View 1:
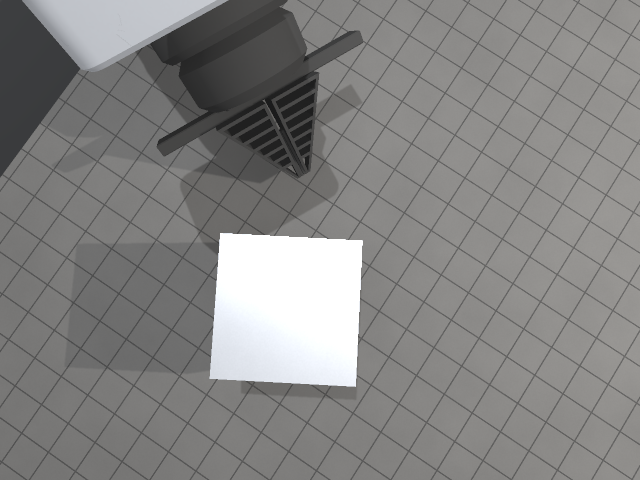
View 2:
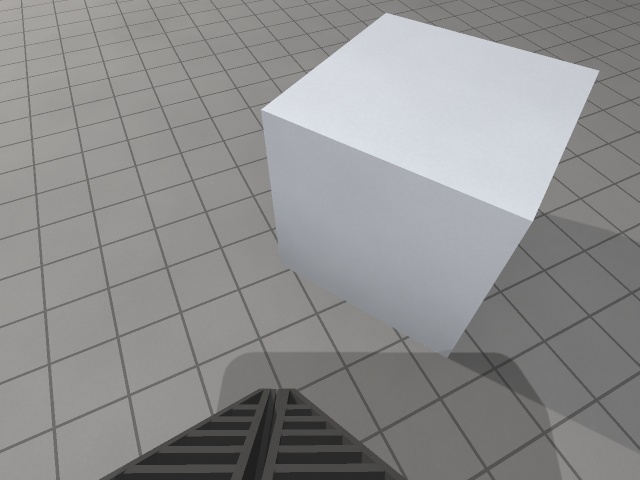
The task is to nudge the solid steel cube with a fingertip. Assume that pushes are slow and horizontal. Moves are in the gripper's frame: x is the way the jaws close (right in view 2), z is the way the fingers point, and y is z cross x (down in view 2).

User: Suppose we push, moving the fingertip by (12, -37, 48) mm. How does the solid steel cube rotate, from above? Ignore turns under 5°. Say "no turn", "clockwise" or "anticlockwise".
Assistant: clockwise

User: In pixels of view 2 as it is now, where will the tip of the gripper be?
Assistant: (324, 214)

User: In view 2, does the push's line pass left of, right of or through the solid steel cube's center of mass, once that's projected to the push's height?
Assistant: Left of it

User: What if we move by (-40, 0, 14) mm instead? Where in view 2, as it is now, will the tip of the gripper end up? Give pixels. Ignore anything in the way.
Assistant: (136, 368)

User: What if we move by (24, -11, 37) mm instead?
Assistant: (360, 297)
